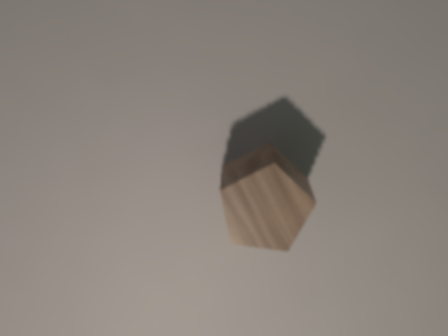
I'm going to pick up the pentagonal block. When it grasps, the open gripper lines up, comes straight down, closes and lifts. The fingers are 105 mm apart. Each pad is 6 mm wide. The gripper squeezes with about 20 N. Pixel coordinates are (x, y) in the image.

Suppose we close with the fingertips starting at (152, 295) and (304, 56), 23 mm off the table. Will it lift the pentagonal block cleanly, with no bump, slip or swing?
No
